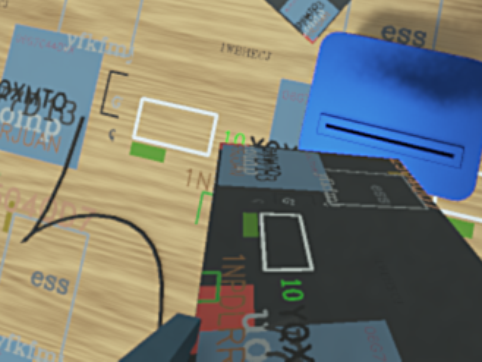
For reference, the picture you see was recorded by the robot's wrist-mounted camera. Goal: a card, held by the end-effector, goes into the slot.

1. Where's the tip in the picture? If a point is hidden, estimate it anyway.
[316, 152]
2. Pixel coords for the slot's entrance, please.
[388, 140]
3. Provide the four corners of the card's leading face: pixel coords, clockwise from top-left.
[225, 142], [394, 157], [394, 160], [224, 145]
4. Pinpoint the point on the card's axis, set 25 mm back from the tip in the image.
[333, 195]
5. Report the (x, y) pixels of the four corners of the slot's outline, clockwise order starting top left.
[328, 124], [451, 154], [450, 157], [327, 127]
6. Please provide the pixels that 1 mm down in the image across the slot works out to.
2.5
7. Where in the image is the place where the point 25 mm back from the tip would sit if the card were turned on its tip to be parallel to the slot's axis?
[283, 178]
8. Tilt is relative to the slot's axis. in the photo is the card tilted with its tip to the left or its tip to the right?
left
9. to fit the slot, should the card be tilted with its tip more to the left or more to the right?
right
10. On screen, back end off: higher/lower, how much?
Lower, 10°
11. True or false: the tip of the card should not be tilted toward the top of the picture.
True
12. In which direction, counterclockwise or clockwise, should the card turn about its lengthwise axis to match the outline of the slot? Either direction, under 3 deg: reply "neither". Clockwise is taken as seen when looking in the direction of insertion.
neither
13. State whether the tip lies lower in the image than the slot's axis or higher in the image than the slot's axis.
Higher
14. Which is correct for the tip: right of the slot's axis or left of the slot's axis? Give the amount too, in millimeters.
15 mm left
